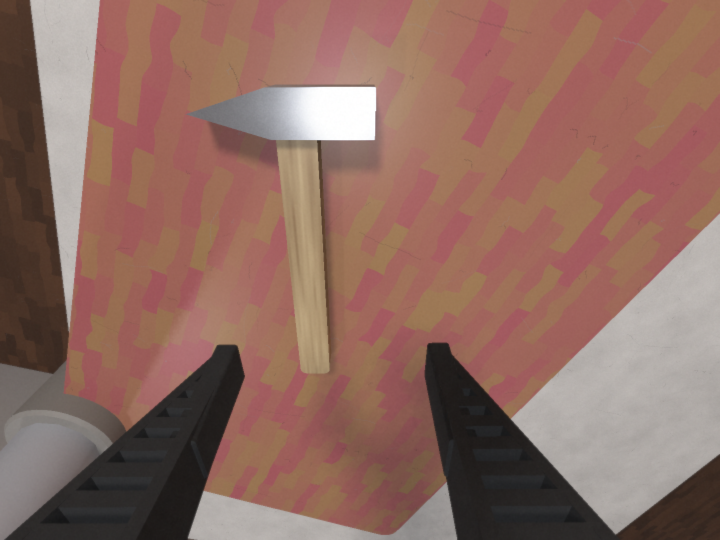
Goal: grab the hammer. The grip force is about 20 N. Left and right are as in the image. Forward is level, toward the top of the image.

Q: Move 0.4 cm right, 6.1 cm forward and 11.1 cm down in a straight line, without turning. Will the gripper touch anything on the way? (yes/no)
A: yes
